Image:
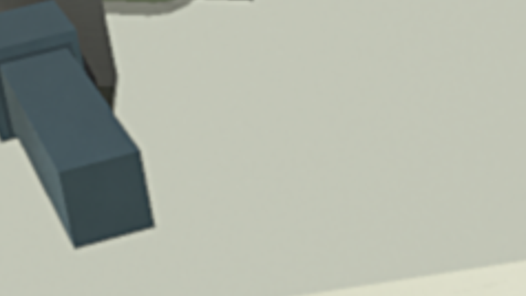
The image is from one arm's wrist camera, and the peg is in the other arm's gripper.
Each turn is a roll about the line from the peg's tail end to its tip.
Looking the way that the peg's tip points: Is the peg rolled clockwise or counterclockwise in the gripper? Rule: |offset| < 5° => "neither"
Clockwise

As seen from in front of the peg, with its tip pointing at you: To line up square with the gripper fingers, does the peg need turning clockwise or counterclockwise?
Clockwise

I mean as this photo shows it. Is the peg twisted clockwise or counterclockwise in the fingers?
Counterclockwise

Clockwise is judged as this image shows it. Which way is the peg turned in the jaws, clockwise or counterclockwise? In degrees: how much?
17° counterclockwise

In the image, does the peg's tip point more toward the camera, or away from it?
Toward
